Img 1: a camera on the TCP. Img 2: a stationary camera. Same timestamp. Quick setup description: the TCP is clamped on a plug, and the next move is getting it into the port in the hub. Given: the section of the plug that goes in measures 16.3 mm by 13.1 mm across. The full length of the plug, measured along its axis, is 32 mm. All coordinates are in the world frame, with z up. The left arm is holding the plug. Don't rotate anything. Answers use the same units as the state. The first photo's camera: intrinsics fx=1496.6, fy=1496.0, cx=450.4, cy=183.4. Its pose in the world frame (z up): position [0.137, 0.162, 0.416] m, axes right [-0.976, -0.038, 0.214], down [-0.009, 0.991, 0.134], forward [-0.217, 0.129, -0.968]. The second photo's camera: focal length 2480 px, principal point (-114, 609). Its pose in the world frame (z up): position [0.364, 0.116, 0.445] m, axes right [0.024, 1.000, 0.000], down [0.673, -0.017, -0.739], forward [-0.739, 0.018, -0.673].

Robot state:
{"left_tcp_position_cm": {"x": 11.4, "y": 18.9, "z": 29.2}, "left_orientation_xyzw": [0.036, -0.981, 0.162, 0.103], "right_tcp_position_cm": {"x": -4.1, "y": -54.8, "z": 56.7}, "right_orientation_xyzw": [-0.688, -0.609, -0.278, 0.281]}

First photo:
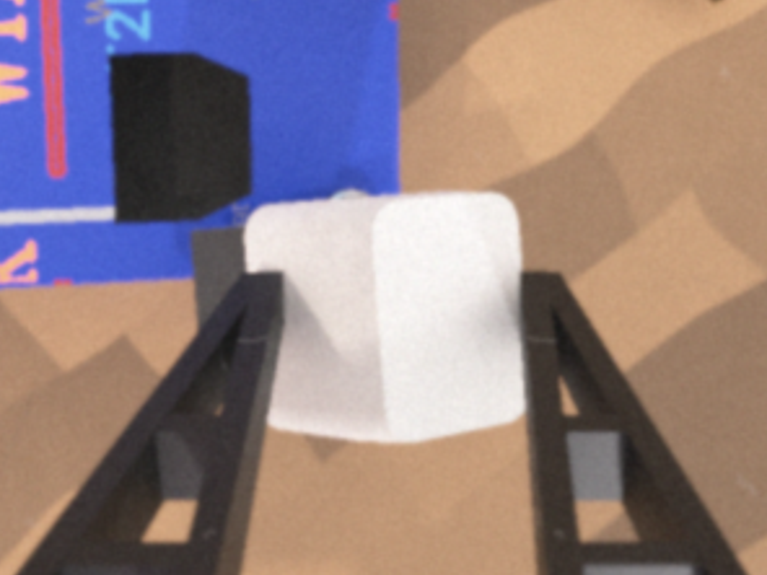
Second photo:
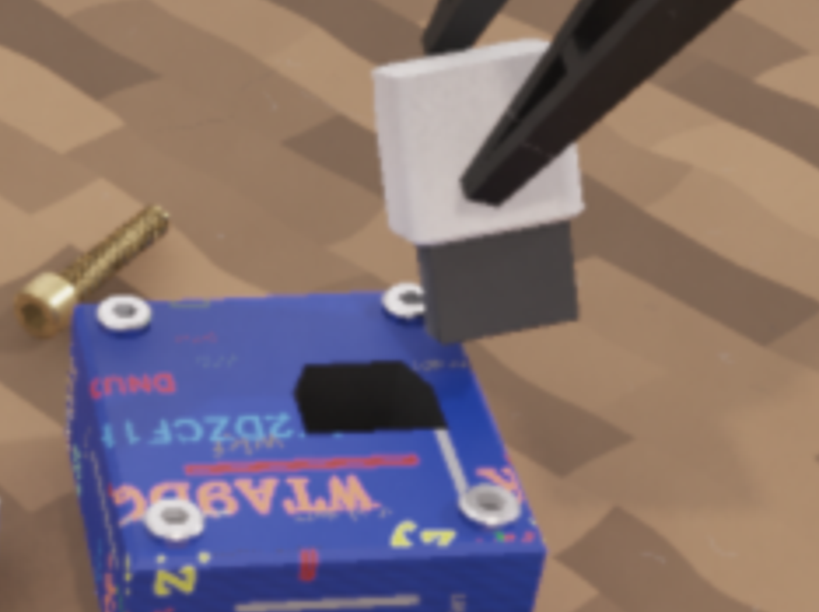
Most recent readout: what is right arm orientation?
[-0.688, -0.609, -0.278, 0.281]
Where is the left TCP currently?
{"x": 11.4, "y": 18.9, "z": 29.2}
